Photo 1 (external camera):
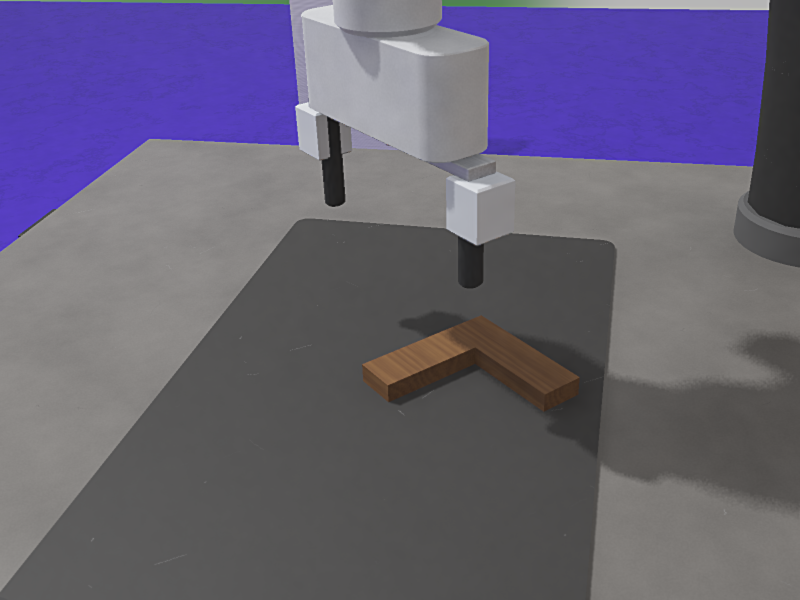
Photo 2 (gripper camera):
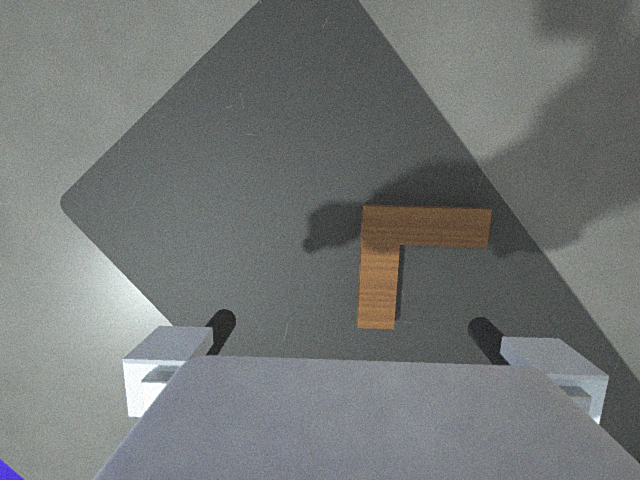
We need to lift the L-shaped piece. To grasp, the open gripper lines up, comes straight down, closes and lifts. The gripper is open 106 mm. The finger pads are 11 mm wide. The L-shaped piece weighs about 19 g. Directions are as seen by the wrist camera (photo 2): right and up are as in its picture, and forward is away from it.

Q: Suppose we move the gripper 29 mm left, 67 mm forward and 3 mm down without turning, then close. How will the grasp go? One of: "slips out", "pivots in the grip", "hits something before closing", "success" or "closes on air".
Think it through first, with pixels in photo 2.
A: Open fingertips: (217, 301) and (378, 306)
Their height above the table: 5 mm
Way in: a finger hits the L-shaped piece at (385, 315).
Answer: hits something before closing

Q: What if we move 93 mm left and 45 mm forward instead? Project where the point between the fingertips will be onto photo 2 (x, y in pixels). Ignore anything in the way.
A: (187, 304)

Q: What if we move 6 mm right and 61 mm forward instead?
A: (350, 300)

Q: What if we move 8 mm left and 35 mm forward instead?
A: (330, 308)

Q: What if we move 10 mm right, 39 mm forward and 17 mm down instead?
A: (362, 335)
